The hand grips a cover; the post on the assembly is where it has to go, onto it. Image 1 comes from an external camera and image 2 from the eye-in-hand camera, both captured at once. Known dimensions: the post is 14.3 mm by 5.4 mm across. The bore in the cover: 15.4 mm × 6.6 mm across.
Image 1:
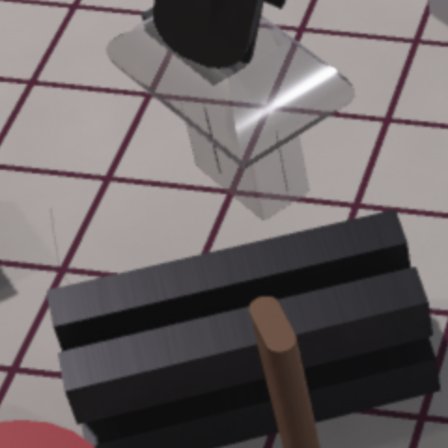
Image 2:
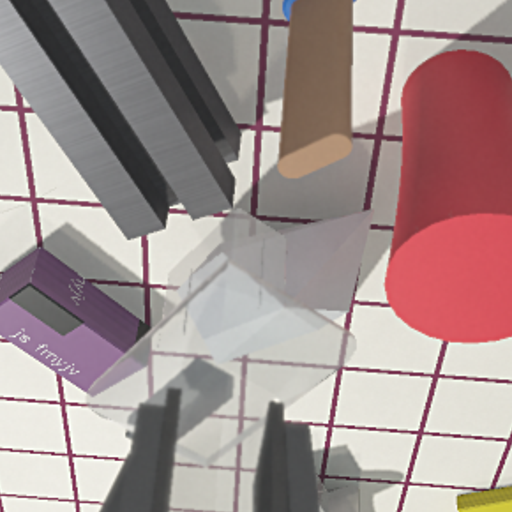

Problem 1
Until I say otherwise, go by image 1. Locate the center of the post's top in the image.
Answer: [272, 323]
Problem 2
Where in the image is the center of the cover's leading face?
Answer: [252, 178]
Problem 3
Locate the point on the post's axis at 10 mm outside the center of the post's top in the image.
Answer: [263, 285]
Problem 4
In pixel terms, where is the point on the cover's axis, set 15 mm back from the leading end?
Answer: [239, 116]
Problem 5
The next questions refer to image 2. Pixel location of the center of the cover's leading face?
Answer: [226, 255]
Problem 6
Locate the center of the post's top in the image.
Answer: [314, 157]
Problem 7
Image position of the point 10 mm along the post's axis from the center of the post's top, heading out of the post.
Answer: [312, 194]
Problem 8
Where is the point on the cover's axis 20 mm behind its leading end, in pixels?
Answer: [218, 346]
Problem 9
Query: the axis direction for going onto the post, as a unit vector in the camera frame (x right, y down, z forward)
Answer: [0.07, -0.73, 0.68]
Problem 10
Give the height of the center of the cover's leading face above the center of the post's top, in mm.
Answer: 23
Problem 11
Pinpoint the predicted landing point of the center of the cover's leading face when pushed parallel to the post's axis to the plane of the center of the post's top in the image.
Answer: [237, 167]
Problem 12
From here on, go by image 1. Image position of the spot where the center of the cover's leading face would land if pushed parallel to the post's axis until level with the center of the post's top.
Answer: [273, 267]
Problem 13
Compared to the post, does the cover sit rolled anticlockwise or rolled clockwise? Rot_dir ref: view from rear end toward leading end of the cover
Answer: Anticlockwise
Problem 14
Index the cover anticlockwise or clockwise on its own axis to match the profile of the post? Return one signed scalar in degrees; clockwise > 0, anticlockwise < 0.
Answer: 18.9
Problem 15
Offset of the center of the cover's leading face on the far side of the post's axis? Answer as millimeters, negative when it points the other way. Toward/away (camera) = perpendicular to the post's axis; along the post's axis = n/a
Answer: 14
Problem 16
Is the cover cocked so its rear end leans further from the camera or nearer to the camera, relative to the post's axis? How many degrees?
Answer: 1.6 degrees nearer
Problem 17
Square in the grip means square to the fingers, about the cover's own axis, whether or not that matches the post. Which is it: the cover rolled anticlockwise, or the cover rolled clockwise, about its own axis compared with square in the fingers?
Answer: Clockwise
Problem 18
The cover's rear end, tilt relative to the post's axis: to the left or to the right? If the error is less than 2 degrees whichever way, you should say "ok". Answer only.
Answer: ok
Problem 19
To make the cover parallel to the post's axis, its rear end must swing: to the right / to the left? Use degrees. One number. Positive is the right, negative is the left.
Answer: -0.4
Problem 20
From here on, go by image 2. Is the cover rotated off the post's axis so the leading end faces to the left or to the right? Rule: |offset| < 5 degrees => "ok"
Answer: ok
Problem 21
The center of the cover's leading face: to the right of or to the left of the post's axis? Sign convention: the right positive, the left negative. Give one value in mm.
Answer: -13
